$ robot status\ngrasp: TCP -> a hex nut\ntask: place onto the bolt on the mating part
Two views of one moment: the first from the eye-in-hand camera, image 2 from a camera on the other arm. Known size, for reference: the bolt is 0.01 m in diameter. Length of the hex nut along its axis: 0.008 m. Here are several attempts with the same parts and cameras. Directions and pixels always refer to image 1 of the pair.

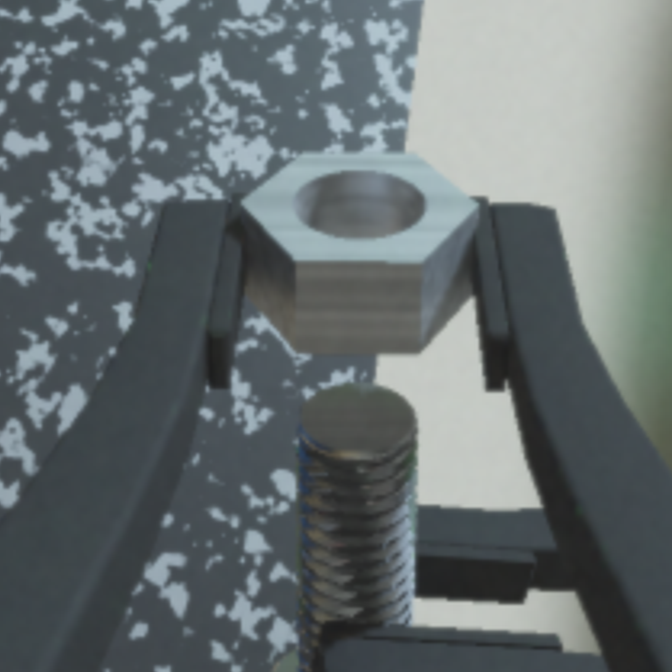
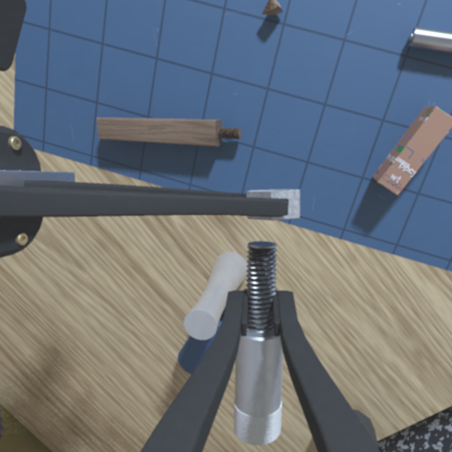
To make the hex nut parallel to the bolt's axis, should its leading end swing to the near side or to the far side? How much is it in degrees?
Near side, 3°
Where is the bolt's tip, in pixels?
(357,415)

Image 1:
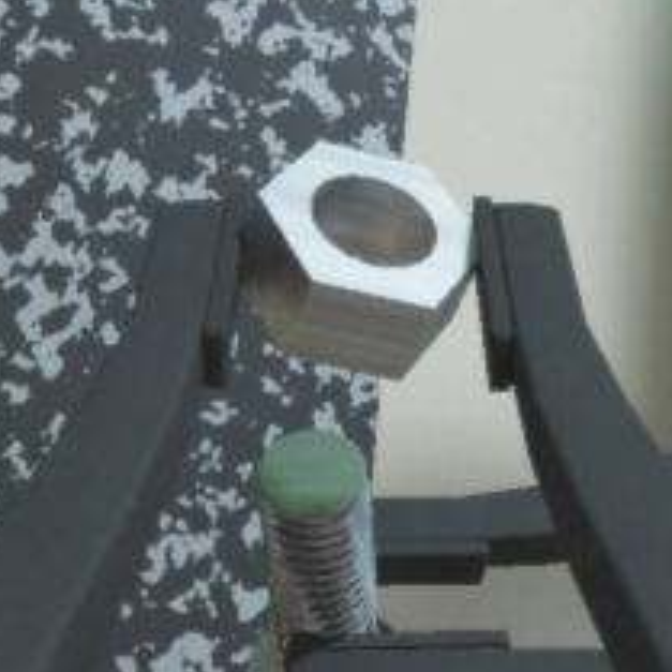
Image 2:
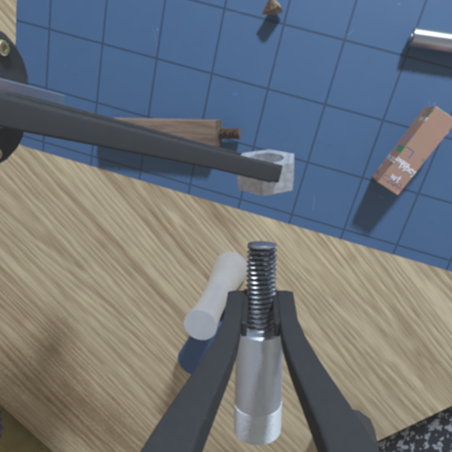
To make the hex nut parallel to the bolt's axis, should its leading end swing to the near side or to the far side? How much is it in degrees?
Near side, 2°
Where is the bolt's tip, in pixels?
(311,470)
